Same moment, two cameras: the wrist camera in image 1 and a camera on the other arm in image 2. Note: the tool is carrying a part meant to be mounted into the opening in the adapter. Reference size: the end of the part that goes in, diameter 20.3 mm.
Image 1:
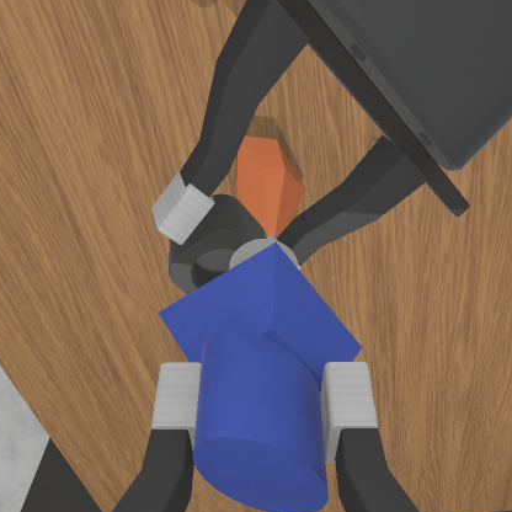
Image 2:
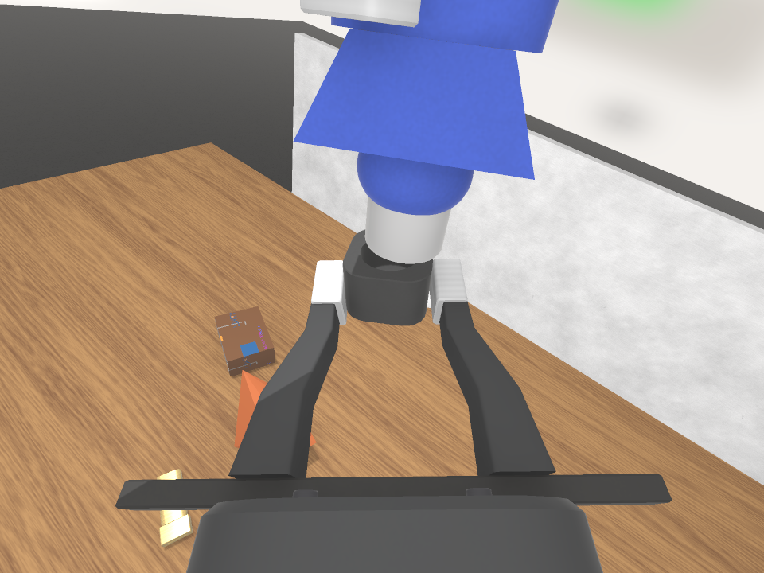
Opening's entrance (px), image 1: [221, 274]
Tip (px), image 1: [263, 266]
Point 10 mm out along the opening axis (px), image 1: [222, 294]
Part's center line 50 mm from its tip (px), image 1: [264, 401]
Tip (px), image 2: [403, 243]
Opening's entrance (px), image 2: [390, 252]
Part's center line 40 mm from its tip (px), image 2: [431, 60]
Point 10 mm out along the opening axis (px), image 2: [391, 226]
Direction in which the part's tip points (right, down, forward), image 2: [-0.10, 0.78, 0.62]
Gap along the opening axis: 17 mm
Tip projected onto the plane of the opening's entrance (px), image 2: [400, 292]
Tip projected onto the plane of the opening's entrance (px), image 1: [258, 230]
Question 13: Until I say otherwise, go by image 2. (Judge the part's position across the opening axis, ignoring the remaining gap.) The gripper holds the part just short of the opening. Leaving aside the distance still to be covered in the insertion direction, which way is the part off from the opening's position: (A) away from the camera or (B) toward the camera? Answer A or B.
B
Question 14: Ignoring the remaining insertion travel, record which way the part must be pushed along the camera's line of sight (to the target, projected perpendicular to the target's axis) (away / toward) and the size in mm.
Away, 21 mm
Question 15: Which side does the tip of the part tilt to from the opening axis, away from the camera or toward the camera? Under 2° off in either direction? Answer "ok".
Toward
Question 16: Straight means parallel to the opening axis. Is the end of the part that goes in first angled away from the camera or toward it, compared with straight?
toward
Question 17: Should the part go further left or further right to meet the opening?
left
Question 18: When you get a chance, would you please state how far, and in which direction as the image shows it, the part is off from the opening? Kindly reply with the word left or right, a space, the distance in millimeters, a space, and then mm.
right 4 mm
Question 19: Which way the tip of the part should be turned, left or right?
It should be turned to the right.
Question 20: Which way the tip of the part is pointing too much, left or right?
It points too much to the left.
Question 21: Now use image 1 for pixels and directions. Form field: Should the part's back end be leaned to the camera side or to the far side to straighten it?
The back end should be leaned 2° to the far side.
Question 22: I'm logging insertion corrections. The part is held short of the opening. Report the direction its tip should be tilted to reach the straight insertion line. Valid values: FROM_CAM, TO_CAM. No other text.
TO_CAM
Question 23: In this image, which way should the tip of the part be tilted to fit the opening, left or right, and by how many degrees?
Left, 5 degrees
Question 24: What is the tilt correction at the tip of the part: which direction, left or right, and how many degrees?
Left, 5°
